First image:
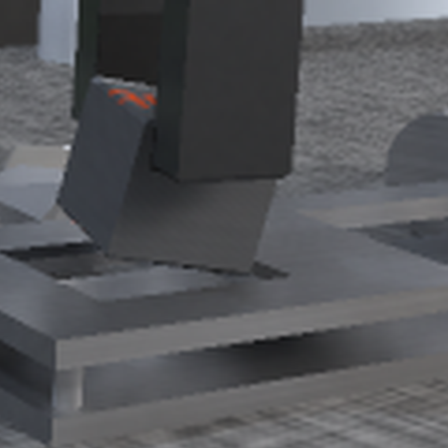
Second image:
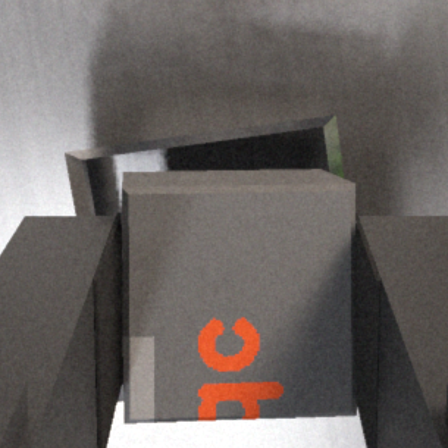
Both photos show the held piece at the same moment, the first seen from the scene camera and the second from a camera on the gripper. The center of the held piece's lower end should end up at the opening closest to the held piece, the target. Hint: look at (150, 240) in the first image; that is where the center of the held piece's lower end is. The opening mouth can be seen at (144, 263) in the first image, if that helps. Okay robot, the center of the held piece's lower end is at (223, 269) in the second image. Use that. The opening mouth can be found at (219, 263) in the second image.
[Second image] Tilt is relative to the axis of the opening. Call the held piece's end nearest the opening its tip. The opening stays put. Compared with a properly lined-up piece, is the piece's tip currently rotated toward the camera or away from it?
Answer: The tip is rotated 12° away from the camera.

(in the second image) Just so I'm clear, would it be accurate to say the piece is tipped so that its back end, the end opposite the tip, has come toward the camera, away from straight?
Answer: Yes

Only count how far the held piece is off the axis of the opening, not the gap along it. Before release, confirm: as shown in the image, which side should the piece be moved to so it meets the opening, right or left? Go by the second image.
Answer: Left

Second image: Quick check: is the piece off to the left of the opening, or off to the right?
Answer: It's off to the right.

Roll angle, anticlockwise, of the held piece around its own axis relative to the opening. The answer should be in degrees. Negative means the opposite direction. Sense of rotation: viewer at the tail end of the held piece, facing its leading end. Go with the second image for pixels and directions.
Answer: -8

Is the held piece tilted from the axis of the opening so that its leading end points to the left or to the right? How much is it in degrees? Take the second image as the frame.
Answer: 6° left

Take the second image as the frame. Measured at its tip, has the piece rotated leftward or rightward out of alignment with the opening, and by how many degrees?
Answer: Leftward, 6°

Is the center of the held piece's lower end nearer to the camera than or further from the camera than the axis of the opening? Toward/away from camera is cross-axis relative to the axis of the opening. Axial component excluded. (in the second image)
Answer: nearer

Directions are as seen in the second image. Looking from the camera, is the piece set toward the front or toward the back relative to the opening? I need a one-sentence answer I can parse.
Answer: It is set toward the front.
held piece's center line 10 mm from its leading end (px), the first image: (165, 191)
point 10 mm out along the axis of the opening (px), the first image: (146, 211)
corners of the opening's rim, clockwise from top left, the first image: (10, 252), (177, 234), (279, 275), (105, 297)
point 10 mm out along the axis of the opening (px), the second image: (216, 287)
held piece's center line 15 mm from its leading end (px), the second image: (232, 287)
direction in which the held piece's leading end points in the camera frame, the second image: [-0.10, 0.00, 1.00]
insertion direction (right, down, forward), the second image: [0.03, -0.19, 0.98]
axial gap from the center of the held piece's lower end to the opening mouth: 4.5 mm
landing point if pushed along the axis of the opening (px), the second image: (224, 258)
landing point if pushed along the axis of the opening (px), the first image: (149, 264)
